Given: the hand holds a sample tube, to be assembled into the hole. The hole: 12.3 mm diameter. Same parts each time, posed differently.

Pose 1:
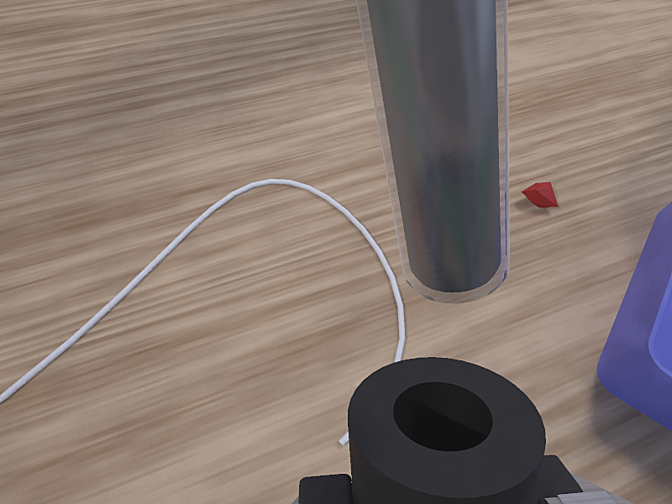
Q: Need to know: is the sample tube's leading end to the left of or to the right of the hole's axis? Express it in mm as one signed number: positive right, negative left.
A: 1.0

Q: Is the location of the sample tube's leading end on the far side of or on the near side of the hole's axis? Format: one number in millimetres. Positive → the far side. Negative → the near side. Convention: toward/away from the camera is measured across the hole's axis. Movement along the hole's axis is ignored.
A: -1.1

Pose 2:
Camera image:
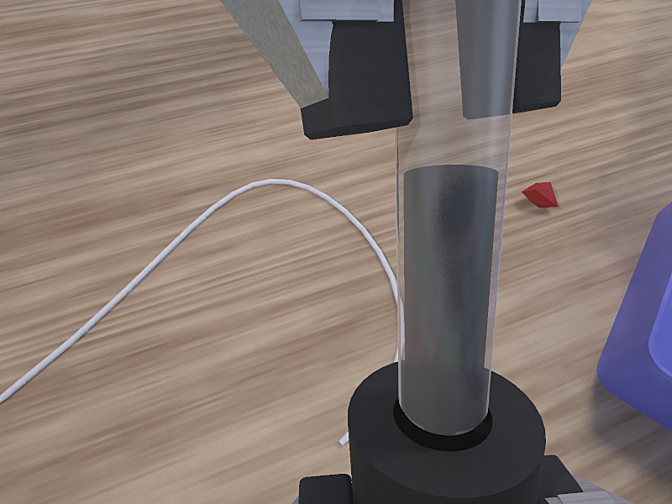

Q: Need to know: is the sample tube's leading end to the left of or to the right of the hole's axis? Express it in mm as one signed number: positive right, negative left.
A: 0.1

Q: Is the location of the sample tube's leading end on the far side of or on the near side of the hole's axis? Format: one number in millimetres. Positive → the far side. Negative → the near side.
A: 0.0

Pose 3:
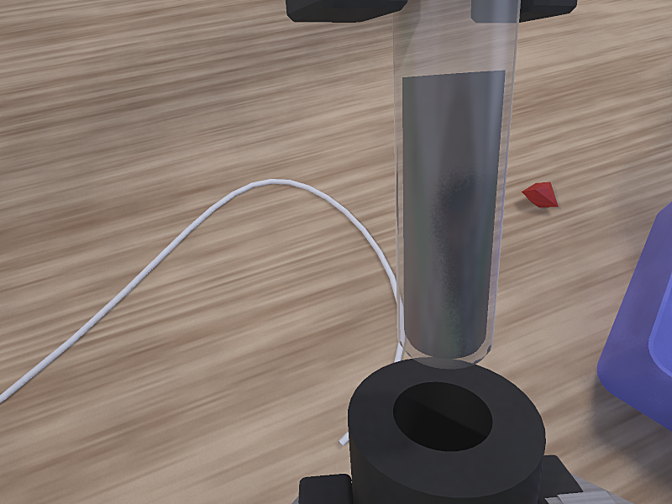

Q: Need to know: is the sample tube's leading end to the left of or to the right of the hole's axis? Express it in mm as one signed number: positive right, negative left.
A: 0.0

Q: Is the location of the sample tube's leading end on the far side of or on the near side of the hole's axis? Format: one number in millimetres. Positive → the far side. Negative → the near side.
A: 0.0
